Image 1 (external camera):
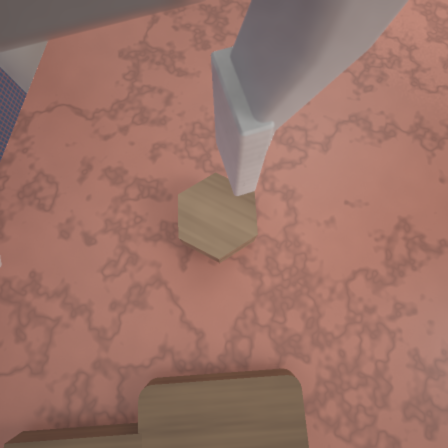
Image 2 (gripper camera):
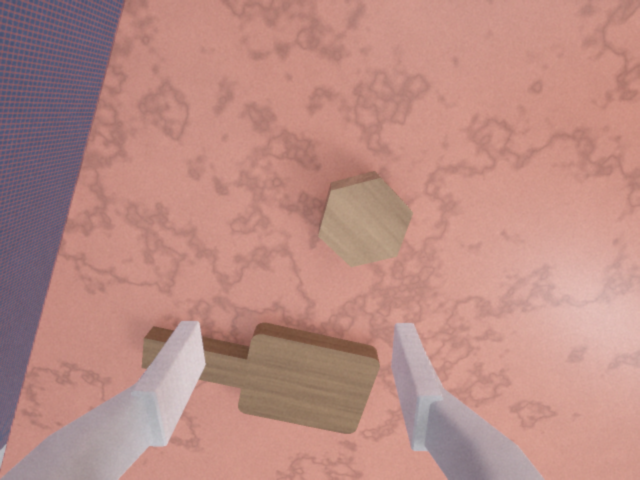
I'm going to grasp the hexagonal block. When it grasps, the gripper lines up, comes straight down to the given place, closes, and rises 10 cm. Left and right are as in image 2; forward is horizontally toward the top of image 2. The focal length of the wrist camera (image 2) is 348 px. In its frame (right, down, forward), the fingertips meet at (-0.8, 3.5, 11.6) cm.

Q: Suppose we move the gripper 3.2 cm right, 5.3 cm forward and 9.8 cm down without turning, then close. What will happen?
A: The fingers miss it, and close on air.

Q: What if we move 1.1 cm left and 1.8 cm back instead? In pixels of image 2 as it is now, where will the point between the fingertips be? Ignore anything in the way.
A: (265, 386)

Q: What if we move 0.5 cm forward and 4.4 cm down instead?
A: (305, 274)
